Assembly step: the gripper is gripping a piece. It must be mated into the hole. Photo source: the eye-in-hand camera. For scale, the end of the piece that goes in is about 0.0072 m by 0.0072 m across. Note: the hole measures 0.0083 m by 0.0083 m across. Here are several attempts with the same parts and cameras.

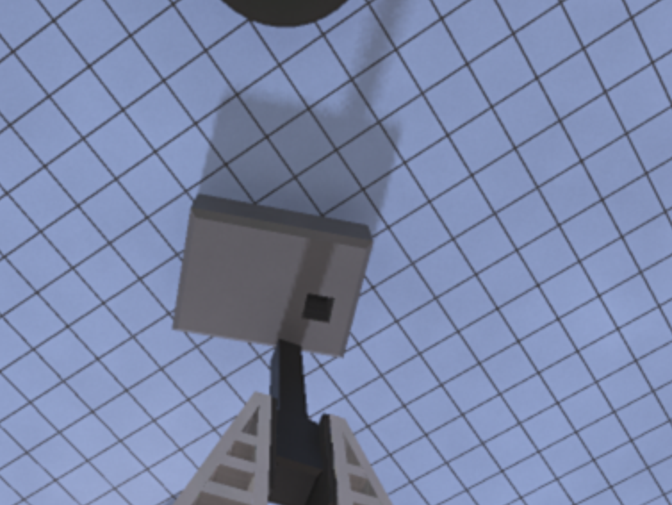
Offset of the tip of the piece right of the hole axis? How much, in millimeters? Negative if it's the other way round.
-10.0
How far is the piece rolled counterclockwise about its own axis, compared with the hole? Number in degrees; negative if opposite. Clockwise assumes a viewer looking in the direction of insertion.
-9
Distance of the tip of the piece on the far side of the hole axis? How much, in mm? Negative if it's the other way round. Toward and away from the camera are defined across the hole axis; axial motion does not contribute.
+13.8
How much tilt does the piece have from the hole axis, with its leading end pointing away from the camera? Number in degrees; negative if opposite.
+8
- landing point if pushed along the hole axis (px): (286, 351)

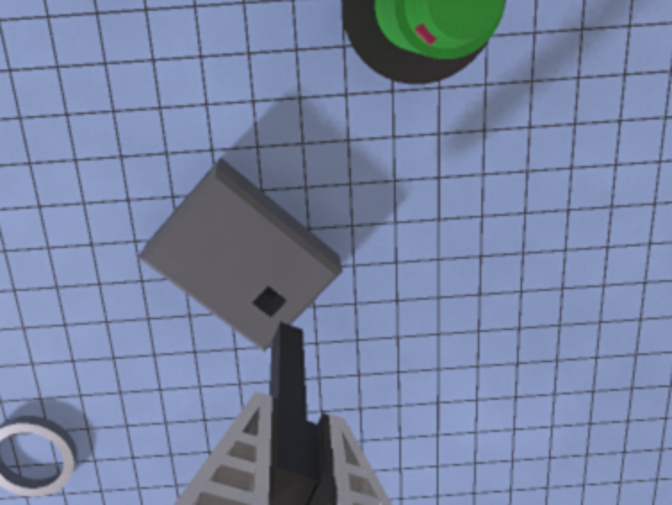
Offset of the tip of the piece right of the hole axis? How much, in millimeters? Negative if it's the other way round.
+5.7
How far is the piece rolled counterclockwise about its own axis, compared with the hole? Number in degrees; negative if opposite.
+20
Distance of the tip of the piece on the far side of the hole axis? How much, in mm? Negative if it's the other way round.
+1.6
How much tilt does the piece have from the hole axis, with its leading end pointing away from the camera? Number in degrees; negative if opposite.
0
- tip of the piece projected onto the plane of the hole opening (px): (287, 306)
